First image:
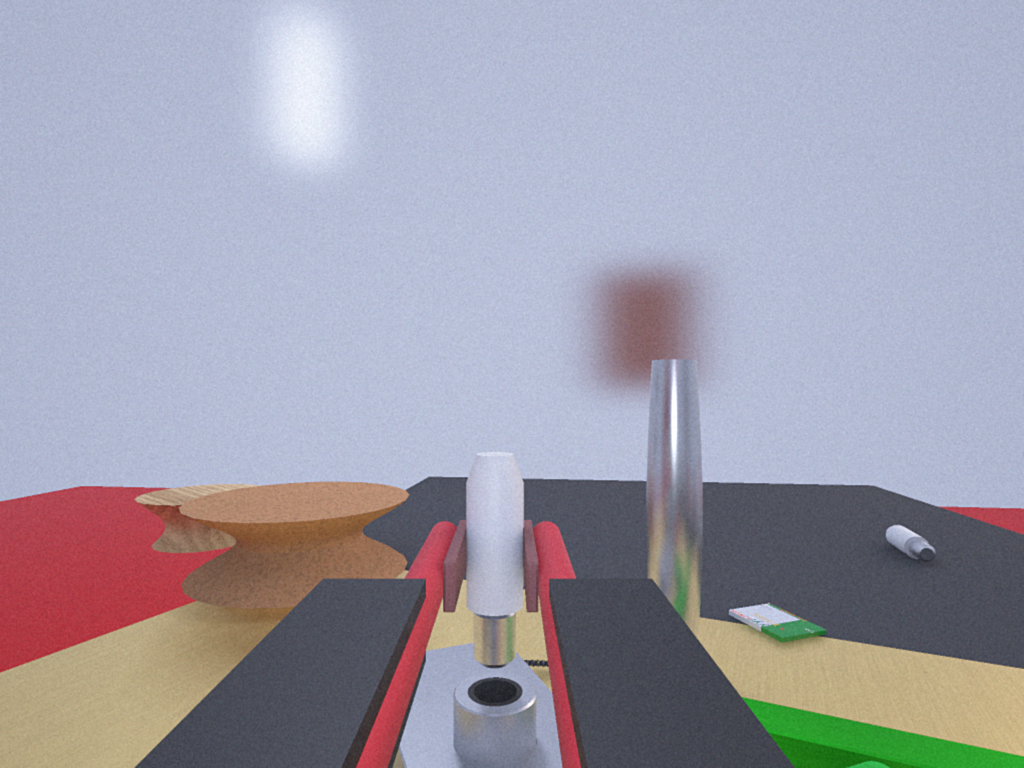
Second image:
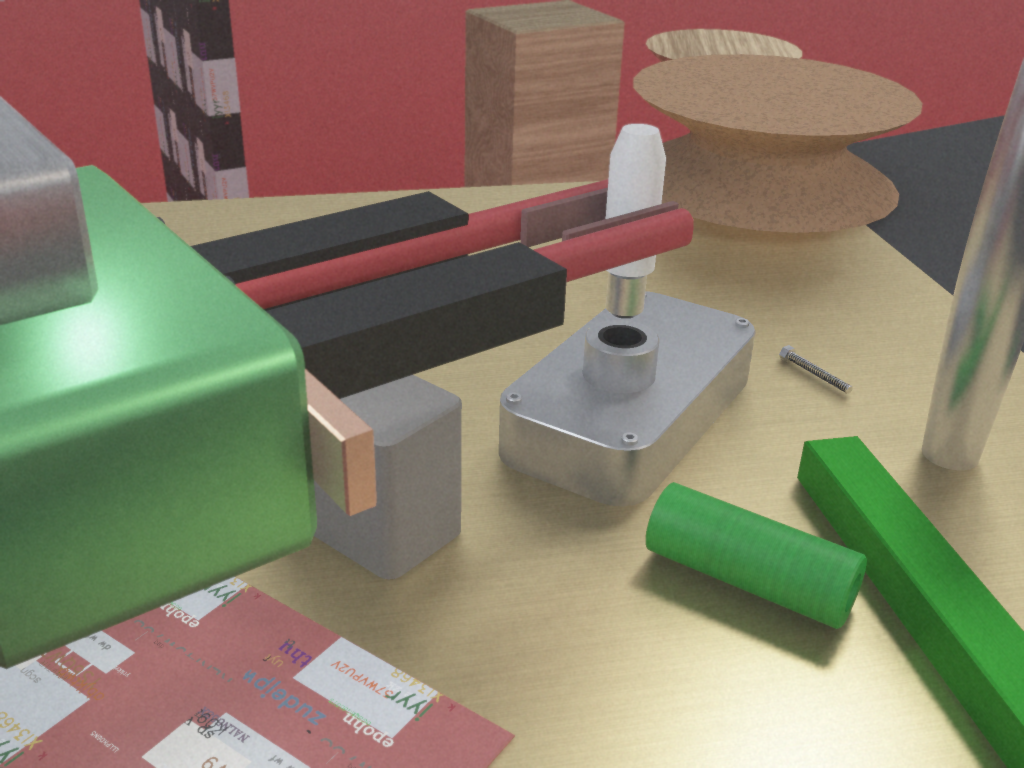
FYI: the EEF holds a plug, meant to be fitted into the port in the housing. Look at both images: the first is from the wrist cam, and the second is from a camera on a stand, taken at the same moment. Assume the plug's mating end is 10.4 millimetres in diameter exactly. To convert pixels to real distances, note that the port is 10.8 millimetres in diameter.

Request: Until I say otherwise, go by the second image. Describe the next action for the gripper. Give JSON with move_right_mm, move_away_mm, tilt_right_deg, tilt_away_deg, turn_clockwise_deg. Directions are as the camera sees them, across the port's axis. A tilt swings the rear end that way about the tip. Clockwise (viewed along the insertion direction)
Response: {"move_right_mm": 0.1, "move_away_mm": 0.0, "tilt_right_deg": 0, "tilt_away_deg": 0, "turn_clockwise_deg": 0}
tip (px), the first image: [494, 661]
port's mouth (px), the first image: [495, 691]
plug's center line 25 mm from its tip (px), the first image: [494, 560]
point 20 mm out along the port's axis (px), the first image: [495, 610]
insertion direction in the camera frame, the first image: [0.00, 1.00, 0.00]
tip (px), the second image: [624, 312]
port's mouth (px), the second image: [622, 336]
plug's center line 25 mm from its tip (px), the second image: [631, 227]
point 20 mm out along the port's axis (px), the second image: [628, 270]
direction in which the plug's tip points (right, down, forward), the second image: [-0.03, 0.86, 0.51]
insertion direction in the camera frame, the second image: [-0.03, 0.86, 0.51]
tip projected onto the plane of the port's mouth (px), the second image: [621, 336]
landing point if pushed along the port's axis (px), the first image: [494, 691]
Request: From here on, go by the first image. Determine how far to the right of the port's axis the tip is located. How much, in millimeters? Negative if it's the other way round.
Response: -0.1
